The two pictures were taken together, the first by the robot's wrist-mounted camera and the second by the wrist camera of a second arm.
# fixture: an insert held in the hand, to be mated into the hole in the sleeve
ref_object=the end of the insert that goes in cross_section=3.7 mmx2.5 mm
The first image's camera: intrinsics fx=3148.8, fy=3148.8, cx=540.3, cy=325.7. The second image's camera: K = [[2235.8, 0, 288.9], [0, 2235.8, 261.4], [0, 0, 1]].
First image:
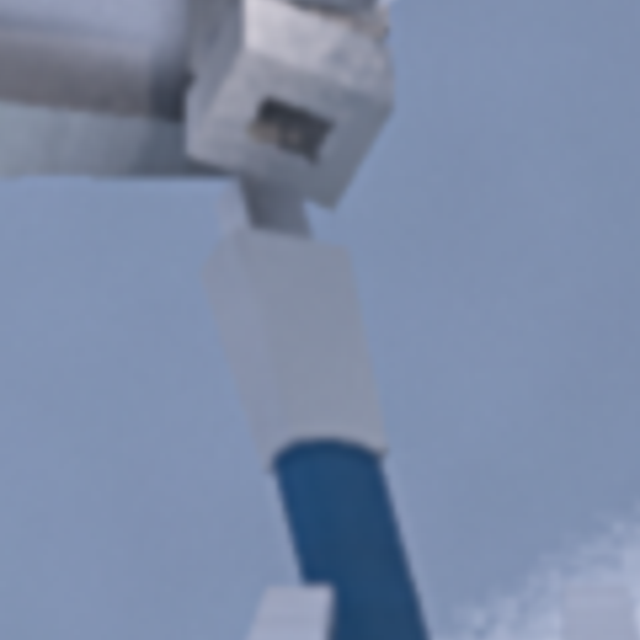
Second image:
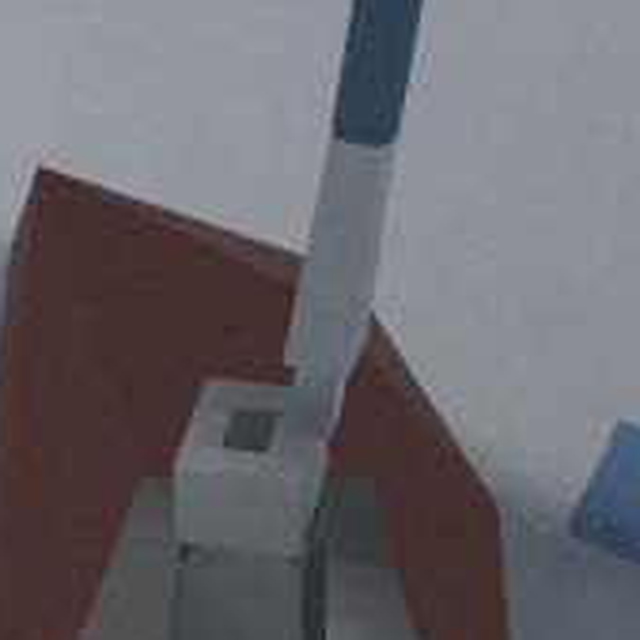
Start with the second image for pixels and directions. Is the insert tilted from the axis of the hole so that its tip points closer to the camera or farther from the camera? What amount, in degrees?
Closer, 14 deg
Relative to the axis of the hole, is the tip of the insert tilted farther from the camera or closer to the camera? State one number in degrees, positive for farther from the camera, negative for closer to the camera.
-14
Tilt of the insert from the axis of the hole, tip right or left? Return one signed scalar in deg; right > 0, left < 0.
-10
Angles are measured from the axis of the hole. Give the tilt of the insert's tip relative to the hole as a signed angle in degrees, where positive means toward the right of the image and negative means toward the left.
-10°
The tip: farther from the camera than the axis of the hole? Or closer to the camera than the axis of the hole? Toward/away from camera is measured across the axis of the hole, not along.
Closer
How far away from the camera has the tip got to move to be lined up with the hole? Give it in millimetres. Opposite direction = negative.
+1.0
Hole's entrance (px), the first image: (290, 130)
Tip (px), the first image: (256, 192)
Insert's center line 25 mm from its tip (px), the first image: (358, 581)
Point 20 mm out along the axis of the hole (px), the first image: (292, 368)
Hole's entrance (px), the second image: (251, 428)
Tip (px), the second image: (312, 424)
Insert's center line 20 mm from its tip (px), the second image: (371, 93)
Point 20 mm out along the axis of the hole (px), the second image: (240, 133)
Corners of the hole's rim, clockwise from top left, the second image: (236, 405), (281, 410), (267, 451), (221, 446)
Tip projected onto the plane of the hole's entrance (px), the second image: (312, 437)
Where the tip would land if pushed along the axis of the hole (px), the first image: (256, 181)
